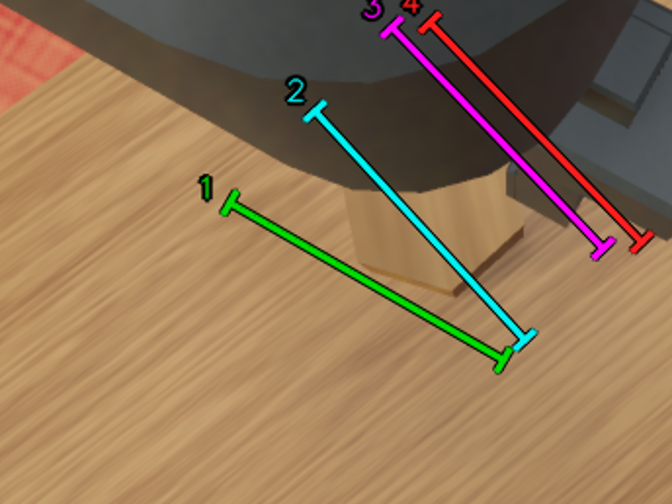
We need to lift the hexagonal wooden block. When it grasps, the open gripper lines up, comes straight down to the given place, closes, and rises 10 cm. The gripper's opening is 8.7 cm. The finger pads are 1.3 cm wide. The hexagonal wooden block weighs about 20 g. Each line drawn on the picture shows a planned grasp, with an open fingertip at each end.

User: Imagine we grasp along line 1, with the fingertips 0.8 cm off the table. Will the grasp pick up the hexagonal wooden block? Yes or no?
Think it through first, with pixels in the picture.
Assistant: Open fingertips: (229, 202) and (503, 360)
Way in: clear.
The fingers overlap it by 1.2 cm from their tips.
They only catch its edge, so the first finger pushes it aside.
Answer: No
